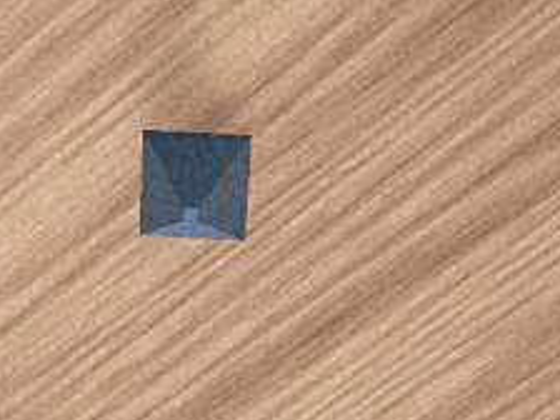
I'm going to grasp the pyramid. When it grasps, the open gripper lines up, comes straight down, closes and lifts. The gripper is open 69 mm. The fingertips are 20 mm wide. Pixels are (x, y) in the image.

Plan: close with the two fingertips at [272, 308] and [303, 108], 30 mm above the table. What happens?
The fingers miss it, and close on air.
